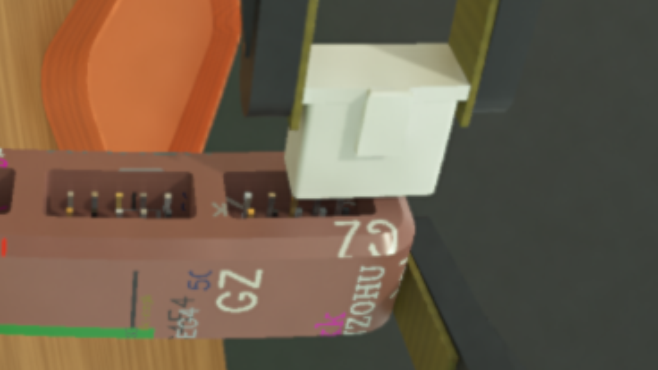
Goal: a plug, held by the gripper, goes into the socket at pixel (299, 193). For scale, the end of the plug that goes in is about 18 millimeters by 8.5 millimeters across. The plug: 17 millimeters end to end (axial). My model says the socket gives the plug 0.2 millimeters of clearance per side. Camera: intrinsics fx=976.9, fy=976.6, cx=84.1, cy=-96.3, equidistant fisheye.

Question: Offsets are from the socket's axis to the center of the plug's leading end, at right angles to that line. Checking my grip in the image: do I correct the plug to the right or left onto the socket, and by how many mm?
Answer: Left, 7 mm

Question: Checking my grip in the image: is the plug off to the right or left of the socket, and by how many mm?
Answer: Right, 7 mm

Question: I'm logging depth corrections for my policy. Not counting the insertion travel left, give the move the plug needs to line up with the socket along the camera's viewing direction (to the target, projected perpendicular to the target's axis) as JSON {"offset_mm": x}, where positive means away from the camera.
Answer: {"offset_mm": -4}
